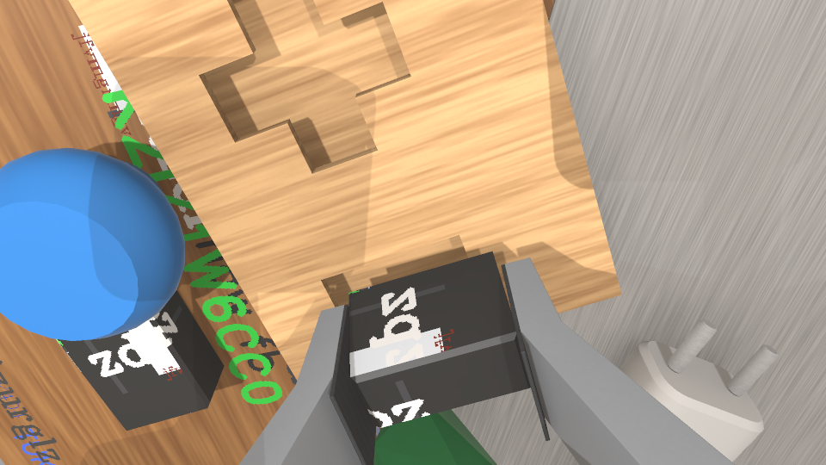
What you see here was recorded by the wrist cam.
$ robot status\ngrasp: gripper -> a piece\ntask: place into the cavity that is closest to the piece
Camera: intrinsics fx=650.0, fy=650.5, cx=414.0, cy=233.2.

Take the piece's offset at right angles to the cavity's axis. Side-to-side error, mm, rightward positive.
6.1 mm
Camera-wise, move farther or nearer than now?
Farther
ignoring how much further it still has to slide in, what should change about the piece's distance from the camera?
make it farther
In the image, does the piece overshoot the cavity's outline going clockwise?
Yes.
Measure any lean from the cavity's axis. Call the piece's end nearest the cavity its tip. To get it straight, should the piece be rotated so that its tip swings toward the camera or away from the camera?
Away from the camera
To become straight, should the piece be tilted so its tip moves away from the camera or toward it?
It should be tilted so its tip moves away from the camera.
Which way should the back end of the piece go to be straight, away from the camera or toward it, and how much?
Toward the camera, 7 degrees.
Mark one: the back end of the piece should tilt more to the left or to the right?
left
